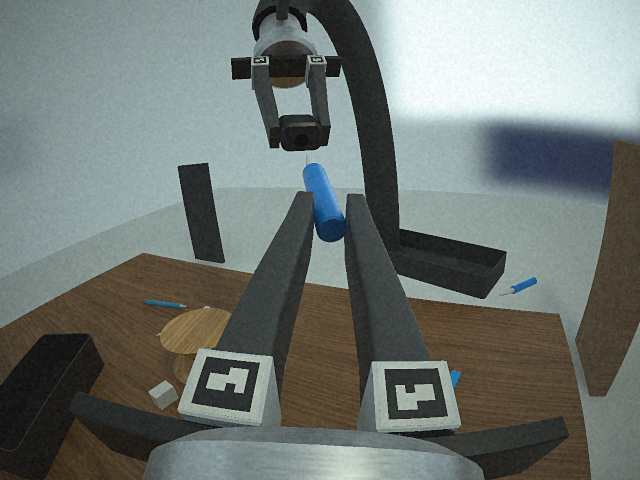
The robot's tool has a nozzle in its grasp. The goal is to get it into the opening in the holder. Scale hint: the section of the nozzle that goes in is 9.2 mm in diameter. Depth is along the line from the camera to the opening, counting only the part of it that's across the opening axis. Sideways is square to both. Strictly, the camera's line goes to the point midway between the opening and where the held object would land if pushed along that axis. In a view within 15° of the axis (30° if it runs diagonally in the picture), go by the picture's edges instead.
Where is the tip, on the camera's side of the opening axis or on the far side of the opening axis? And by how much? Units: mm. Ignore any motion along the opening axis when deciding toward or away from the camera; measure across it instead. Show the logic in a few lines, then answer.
Tip at [307, 154], opening at [301, 140]
Gap along the axis ≈ 27.5 mm
Pushed straight in, it lands at [301, 143]
Its miss has a component of 2.4 px away from the camera
Scale that way ≈ 1.26 px/mm
Offset = 2.4 / 1.26 = 1.9 mm
=> far side, 1.9 mm
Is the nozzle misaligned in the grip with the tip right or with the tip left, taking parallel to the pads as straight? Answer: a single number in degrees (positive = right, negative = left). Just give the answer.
-11
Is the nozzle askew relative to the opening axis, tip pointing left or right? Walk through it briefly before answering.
Tip at [307, 154]
50 mm back along its center line: [317, 185]
If it were straight, that would be at [322, 184]
The difference has a component of 4.8 px left
At about 1.86 px/mm, that's 4.8 / 1.86 = 2.6 mm
Its back end leans asin(2.6 / 50) = 3° that way, so its tip points right
=> right
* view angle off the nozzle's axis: 21°
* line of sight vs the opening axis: 18°
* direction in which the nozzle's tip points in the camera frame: [-0.14, -0.56, 0.81]
